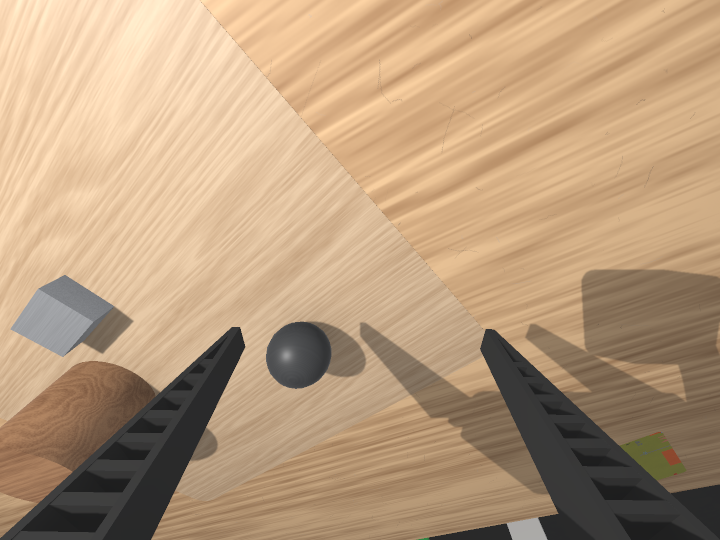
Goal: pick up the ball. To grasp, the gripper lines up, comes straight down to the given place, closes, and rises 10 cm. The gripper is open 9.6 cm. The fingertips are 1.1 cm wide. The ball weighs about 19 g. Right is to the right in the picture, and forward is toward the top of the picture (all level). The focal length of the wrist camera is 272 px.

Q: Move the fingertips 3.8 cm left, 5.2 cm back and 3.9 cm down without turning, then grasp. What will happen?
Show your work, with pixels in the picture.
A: Open fingertips: [223, 357] and [377, 358]
Their height above the table: 2.2 cm
Way in: clear.
The fingers overlap it by 1.7 cm from their tips.
Width at the pads: 3.8 cm
Once gripped, the pads press on it about 10° from head-on.
Weight: about 19 g
Center of mass: [299, 353], 0.1 cm horizontally from the middle of where it's gripped
The pads can hold that.
Answer: It's held firmly, and lifts cleanly.
